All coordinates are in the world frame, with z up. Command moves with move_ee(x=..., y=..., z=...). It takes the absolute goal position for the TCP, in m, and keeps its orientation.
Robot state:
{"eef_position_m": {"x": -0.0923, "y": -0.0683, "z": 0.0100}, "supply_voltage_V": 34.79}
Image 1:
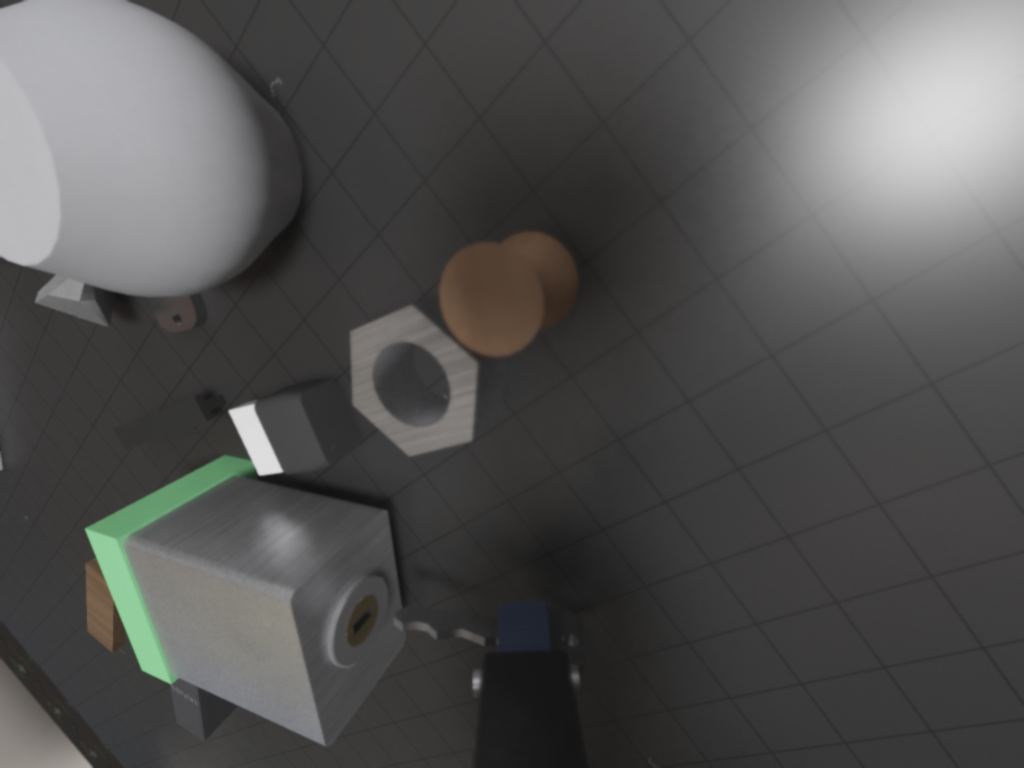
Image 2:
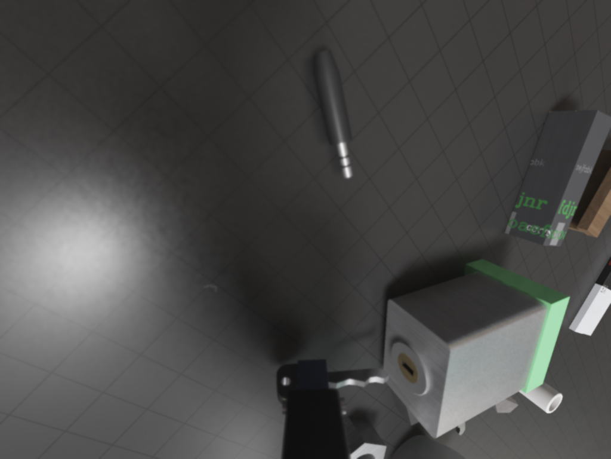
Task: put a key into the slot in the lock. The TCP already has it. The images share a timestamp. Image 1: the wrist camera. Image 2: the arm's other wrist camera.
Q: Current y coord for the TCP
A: -0.0683
